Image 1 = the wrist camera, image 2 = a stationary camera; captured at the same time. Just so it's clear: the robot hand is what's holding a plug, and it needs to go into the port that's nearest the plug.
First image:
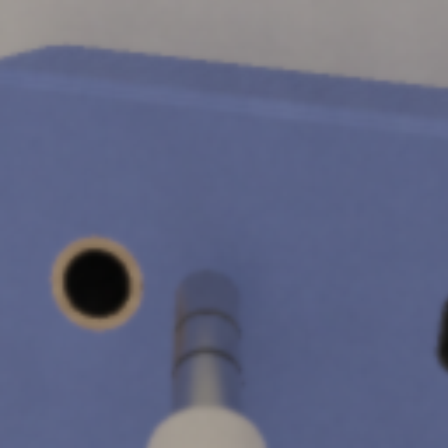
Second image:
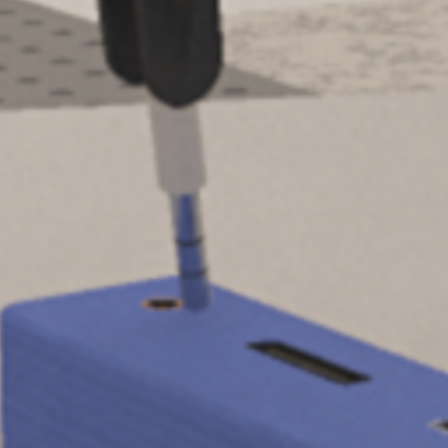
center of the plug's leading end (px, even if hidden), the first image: (207,295)
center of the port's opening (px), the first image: (97,283)
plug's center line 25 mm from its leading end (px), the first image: (206,428)
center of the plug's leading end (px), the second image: (197,305)
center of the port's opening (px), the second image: (163,304)
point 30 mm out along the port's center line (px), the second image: (160,163)
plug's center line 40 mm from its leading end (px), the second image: (177,138)
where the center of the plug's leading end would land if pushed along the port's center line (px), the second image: (197,315)
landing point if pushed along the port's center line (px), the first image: (211,290)
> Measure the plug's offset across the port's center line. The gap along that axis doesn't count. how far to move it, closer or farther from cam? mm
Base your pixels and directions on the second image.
farther, 9.2 mm
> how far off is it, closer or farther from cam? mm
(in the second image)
closer, 9.2 mm
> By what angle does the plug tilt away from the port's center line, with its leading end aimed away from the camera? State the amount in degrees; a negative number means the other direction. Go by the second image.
19
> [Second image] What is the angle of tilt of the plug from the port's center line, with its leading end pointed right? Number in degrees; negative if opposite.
5
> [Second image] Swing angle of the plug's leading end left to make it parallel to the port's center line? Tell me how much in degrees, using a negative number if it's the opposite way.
5
